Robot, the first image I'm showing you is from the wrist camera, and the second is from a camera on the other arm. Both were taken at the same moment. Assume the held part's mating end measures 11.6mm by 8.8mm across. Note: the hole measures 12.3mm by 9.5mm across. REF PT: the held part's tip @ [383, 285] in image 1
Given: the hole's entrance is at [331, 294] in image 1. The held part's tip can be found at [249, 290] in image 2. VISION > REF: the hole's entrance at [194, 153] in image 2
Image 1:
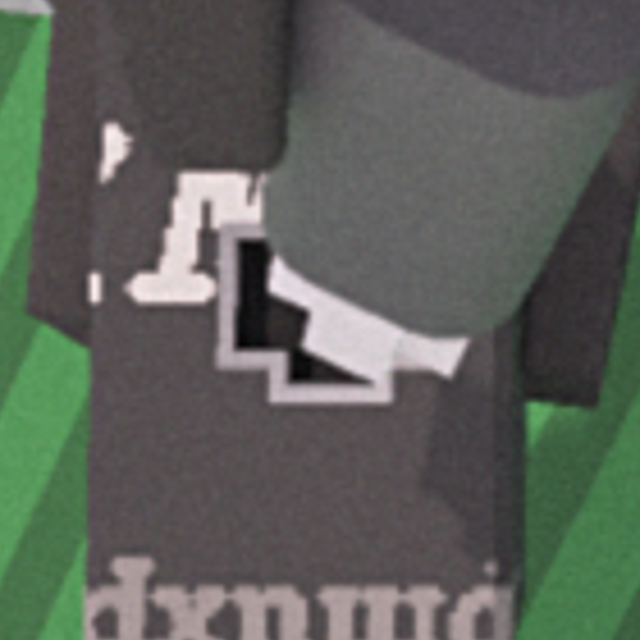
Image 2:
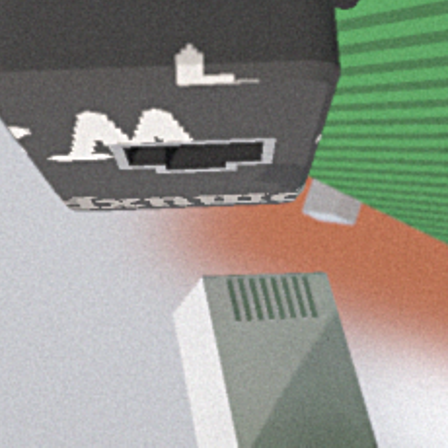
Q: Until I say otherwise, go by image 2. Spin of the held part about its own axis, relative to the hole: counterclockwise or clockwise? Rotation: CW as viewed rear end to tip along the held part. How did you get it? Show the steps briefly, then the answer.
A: Across its tip, its midline runs from [186, 293] to [308, 288]
Matched to the hole, that would run from [182, 306] to [315, 275]
So it's rolled about 25° clockwise
=> Clockwise
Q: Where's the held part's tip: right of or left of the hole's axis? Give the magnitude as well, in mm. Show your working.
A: Tip at [249, 290], hole at [194, 153]
Gap along the axis ≈ 11.9 mm
Pushed straight in, it lands at [242, 151]
Its miss has a component of 48.6 px right
Scale that way ≈ 11.17 px/mm
Offset = 48.6 / 11.17 = 4.4 mm
=> 4.4 mm right
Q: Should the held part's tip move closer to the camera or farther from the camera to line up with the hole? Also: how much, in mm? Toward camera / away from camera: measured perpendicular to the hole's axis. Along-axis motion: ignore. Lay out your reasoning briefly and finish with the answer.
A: Tip at [249, 290], hole at [194, 153]
Gap along the axis ≈ 11.9 mm
Pushed straight in, it lands at [242, 151]
Its miss has a component of 0.9 px closer to the camera
Scale that way ≈ 2.75 px/mm
Offset = 0.9 / 2.75 = 0.3 mm
=> 0.3 mm farther
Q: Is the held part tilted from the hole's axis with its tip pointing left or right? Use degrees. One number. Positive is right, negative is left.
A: -10
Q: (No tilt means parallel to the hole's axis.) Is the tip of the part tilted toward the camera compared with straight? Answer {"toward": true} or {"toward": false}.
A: {"toward": false}
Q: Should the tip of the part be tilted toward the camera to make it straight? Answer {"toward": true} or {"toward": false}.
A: {"toward": true}
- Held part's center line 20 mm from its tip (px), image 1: [422, 172]
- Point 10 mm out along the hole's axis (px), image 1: [312, 291]
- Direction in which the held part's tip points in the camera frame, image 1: [-0.17, 0.36, 0.92]
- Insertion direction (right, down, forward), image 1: [0.01, 0.10, 1.00]
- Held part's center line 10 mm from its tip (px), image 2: [279, 412]
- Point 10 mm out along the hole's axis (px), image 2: [197, 269]
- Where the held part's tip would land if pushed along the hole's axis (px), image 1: [399, 289]
